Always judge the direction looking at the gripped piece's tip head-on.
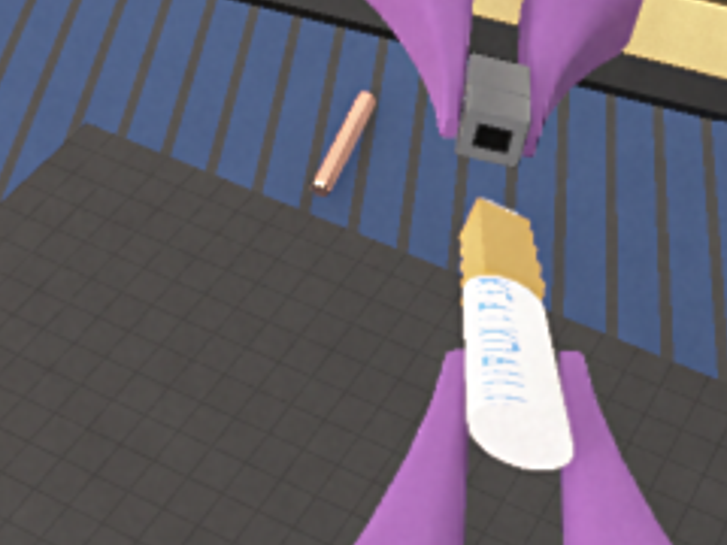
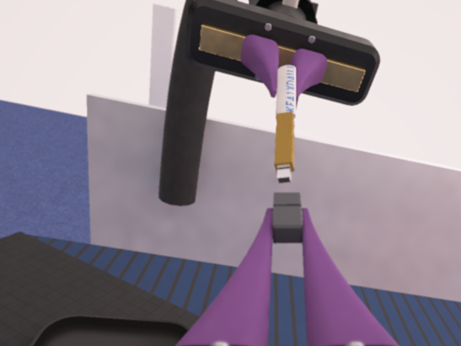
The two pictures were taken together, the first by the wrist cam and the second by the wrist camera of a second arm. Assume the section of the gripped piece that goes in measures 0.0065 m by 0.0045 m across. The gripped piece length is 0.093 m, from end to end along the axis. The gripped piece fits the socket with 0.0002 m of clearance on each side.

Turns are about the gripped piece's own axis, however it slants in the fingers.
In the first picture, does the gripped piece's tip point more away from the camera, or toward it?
Away
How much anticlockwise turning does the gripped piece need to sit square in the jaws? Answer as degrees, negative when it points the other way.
-25
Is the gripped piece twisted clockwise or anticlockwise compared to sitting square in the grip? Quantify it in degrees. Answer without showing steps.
Anticlockwise, 25 degrees
